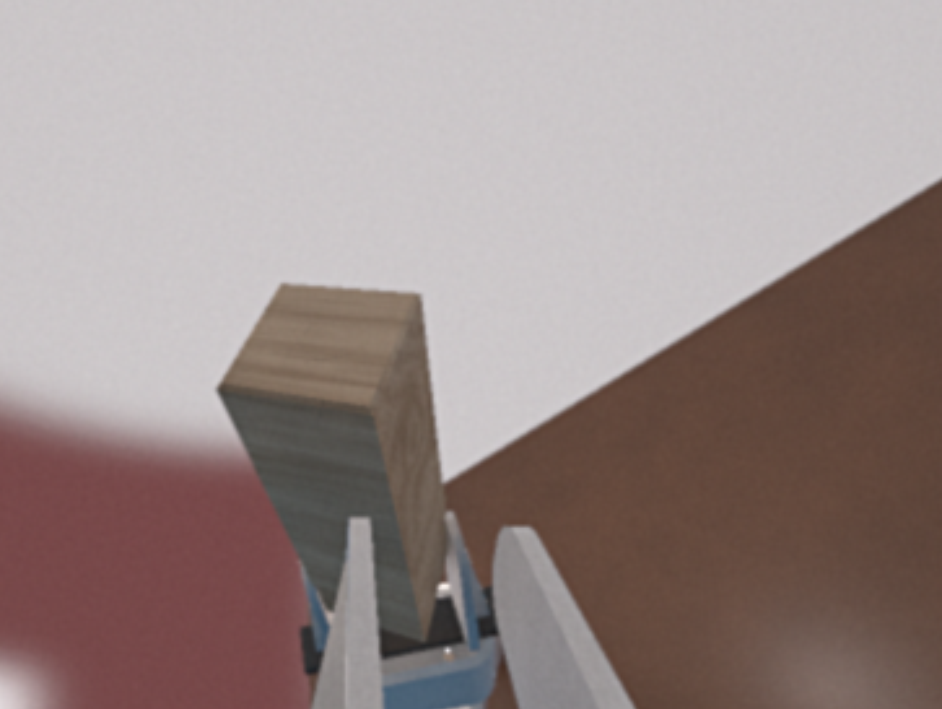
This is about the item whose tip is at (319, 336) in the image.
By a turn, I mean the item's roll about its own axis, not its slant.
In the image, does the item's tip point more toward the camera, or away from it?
toward

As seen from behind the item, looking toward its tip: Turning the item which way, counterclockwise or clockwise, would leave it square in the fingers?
clockwise

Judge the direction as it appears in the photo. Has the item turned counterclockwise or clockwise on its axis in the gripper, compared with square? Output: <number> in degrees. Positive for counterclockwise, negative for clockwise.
-29
